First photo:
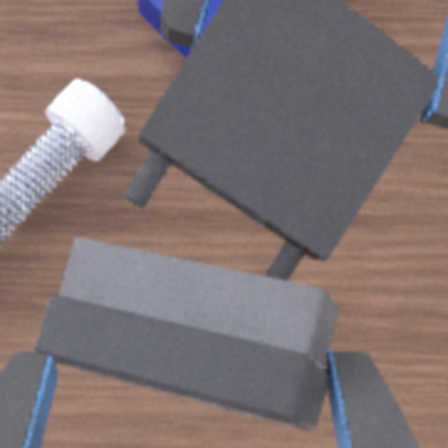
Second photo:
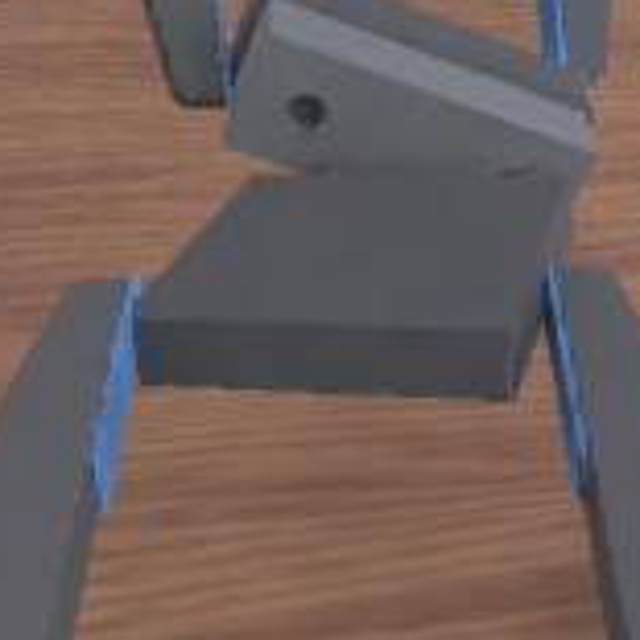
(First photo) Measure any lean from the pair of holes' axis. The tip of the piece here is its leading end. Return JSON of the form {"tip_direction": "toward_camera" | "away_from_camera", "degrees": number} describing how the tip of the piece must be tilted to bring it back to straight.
{"tip_direction": "toward_camera", "degrees": 8.1}
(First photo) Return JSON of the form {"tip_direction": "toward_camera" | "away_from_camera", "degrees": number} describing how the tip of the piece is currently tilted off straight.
{"tip_direction": "away_from_camera", "degrees": 8.1}
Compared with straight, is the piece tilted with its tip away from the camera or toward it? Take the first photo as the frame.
It's tilted with its tip away from the camera.
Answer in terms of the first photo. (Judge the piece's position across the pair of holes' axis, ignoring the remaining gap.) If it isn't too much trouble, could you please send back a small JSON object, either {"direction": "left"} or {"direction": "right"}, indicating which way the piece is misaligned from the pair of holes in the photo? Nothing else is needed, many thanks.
{"direction": "left"}
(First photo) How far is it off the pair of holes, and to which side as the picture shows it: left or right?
2.5 mm to the left
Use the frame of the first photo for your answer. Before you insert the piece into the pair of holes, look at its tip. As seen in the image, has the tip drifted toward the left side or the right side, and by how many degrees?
The left side, 16.7 degrees
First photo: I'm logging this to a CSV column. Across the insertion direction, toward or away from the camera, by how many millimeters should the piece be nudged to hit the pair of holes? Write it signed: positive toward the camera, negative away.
1.0
